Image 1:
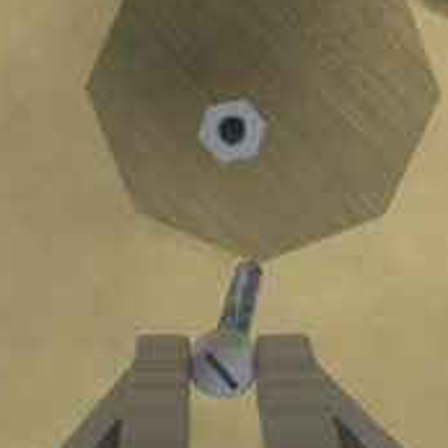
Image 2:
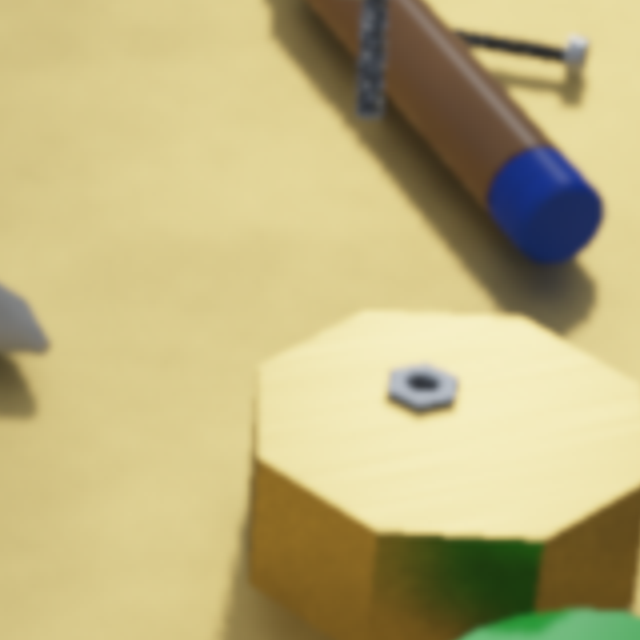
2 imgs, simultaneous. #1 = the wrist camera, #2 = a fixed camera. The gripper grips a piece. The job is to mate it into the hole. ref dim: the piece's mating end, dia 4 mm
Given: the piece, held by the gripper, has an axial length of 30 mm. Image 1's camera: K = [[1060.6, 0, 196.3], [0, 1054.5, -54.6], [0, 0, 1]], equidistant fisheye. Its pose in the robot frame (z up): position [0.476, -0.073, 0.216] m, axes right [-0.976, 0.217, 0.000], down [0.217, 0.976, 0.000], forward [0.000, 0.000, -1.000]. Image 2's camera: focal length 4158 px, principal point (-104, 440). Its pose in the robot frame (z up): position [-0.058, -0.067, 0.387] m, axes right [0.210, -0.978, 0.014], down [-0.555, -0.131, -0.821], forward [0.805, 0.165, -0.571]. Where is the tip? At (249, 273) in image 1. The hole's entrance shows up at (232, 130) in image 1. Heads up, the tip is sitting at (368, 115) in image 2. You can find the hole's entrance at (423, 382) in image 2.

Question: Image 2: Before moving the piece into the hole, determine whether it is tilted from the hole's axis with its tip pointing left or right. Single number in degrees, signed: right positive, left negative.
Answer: 2

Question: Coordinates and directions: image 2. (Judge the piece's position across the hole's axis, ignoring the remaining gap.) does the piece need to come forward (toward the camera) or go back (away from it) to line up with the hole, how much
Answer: forward, 2.6 mm

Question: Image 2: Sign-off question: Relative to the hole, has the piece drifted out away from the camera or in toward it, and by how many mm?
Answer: Out away from the camera, 2.6 mm

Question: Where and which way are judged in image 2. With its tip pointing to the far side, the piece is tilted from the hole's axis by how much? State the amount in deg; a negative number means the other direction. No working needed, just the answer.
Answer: -9

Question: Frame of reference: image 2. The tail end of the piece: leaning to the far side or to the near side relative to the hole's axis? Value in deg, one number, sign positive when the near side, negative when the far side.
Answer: -9
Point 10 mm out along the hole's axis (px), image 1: (234, 140)
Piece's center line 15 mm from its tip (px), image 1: (236, 317)
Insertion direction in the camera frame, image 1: [0.00, 0.00, 1.00]
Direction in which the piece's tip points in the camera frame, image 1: [0.15, -0.08, 0.99]
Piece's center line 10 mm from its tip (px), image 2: (372, 52)
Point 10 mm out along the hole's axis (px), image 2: (428, 327)
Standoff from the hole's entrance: 0.0446 m
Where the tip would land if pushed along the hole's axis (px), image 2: (346, 365)
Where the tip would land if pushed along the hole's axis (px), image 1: (237, 197)

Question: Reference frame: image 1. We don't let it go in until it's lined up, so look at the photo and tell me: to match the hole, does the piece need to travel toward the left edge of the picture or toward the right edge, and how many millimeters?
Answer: Toward the left edge, 0.8 mm

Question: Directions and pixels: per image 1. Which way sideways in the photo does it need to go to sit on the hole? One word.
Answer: left
